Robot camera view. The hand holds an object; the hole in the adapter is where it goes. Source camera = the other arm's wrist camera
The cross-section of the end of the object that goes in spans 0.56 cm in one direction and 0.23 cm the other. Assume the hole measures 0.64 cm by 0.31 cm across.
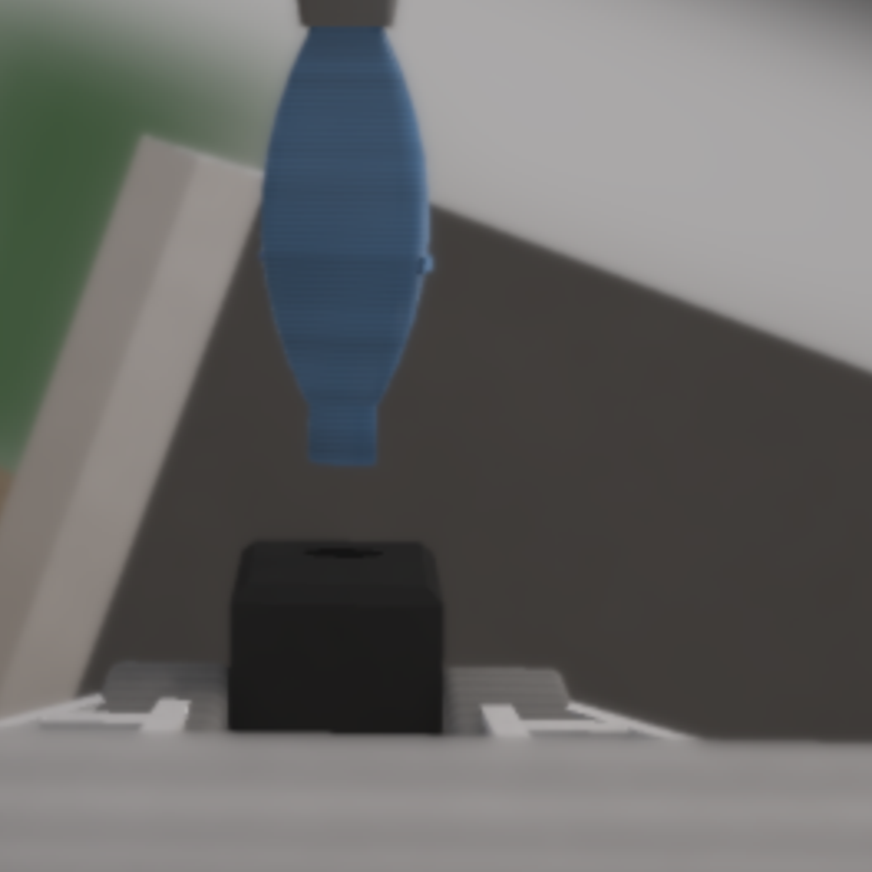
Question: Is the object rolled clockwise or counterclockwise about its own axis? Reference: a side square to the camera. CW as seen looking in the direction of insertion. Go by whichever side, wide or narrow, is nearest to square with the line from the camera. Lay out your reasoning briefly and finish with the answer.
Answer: Across its tip, its midline runs from [308, 460] to [375, 464]
Square to the camera, that would run from [307, 462] to [376, 463]
So it's rolled about 15° clockwise
Final answer: Clockwise
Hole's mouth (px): [342, 553]
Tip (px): [341, 462]
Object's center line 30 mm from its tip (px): [346, 80]
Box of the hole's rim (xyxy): [303, 548, 381, 557]
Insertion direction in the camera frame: [-0.02, 1.00, 0.06]
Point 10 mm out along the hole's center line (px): [344, 428]
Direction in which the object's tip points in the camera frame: [-0.01, 1.00, 0.06]
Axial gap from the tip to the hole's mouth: 7.6 mm
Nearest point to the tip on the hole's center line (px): [344, 459]
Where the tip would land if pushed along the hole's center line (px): [340, 557]
